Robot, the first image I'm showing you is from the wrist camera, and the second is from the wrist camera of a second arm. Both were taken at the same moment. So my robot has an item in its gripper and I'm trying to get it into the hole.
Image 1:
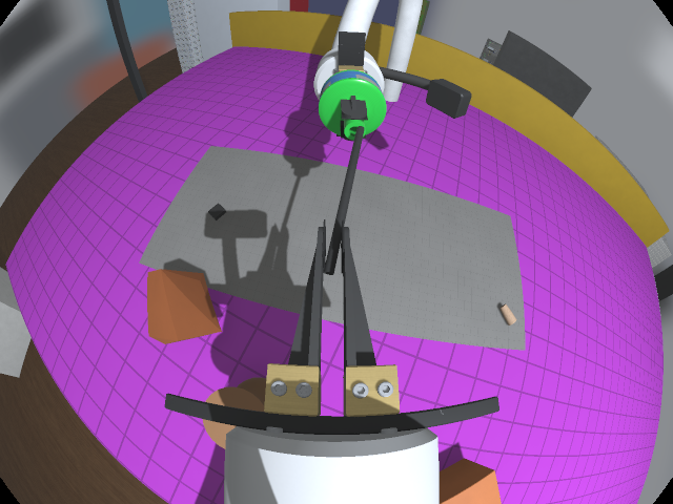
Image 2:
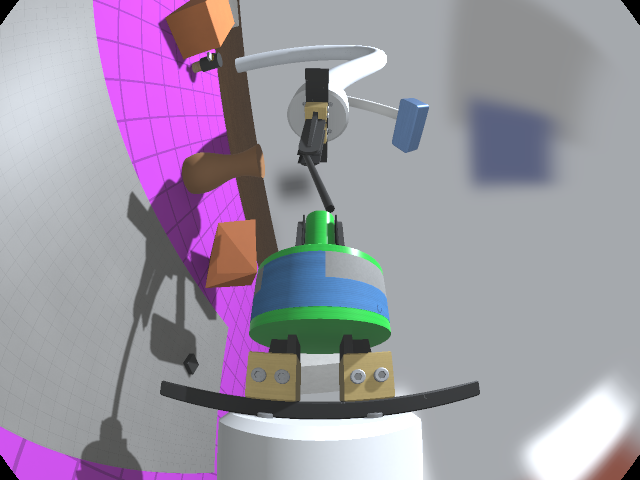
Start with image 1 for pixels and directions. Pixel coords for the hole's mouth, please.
[355, 131]

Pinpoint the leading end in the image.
[360, 128]

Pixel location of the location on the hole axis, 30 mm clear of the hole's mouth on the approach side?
[357, 155]

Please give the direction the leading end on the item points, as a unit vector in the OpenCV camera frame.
[0.20, -0.92, 0.35]

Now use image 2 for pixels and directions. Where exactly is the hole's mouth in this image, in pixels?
[320, 220]

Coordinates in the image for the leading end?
[330, 209]

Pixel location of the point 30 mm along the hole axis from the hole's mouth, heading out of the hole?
[320, 184]

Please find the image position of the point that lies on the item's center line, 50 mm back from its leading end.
[313, 171]

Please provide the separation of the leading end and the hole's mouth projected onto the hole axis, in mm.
5.3 mm

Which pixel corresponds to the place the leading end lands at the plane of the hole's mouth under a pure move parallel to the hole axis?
[330, 216]

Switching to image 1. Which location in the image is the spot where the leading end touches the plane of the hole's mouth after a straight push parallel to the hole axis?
[360, 125]

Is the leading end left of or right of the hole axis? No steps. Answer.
right

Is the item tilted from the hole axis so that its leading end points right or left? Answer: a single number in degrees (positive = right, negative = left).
13

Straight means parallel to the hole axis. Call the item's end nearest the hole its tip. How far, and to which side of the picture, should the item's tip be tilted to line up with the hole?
13° to the left

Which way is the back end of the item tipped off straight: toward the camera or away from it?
The back end is tipped away from the camera.

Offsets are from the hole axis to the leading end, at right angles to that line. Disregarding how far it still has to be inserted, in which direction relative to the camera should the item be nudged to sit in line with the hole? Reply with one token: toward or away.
away

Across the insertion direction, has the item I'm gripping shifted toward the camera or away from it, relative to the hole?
It has shifted toward the camera.
